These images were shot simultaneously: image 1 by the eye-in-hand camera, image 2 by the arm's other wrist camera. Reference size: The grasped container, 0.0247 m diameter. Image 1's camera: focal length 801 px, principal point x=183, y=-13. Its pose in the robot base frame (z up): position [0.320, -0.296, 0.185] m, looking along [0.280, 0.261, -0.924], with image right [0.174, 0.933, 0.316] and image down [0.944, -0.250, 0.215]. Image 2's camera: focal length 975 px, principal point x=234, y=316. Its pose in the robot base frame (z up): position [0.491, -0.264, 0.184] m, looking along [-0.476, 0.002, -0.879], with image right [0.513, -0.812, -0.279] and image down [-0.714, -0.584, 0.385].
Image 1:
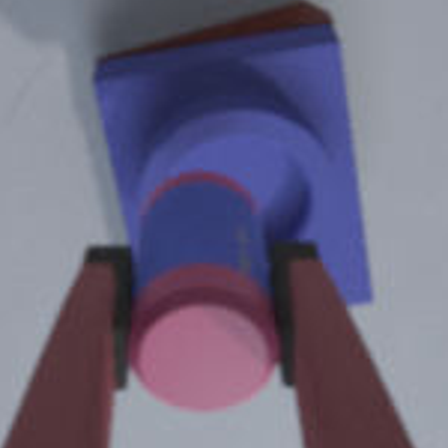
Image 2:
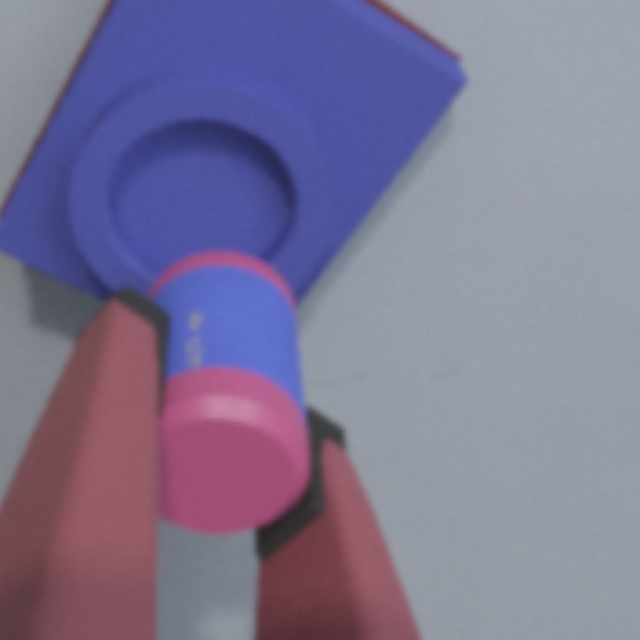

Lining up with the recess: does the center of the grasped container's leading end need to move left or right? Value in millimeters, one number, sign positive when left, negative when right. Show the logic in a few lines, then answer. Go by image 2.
Leading end at x=220, y=310, recess at x=201, y=211
Gap along the axis ≈ 15.5 mm
Pushed straight in, it lands at x=221, y=262
Its miss has a component of 21.8 px right
Scale that way ≈ 5.65 px/mm
Offset = 21.8 / 5.65 = 3.9 mm
Answer: 3.9
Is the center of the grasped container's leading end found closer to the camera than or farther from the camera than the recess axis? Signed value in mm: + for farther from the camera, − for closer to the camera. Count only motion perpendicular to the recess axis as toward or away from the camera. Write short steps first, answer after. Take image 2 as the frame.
Image 2: leading end at x=220, y=310, recess at x=201, y=211
Image 1: leading end at x=200, y=218, recess at x=239, y=202
Let g be the gap along the axis, d the offset away from image 2's camera, and s the offset to the right in image 2
s ≈ 3.9 mm
In image 2 it looks 16.1 mm out along the axis: 0.46 g + 0.89 d - 0.02 s = 16.1
In image 1 it looks 2.5 mm out along the axis: 0.53 g - 0.73 d + 0.44 s = 2.5
Solving: g = 15.5 mm, d = 10.2 mm
Answer: 10.2
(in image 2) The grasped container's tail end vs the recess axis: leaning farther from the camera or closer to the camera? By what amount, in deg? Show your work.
If it were straight, the grasped container would be seen about 33° from end-on
It's seen about 33° from end-on
Its tail end leans 33 - 33 = 0°
Answer: 0 degrees
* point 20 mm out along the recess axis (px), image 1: x=245, y=254
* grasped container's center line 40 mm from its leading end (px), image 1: x=203, y=357
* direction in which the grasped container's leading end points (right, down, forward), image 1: [0.00, -0.28, 0.96]
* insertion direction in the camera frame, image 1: [0.00, -0.28, 0.96]
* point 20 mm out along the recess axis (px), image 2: x=198, y=271
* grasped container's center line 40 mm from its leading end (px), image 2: x=216, y=476
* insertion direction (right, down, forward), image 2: [0.00, -0.55, 0.83]
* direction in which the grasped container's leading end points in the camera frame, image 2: [0.00, -0.55, 0.83]
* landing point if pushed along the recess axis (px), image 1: x=199, y=180
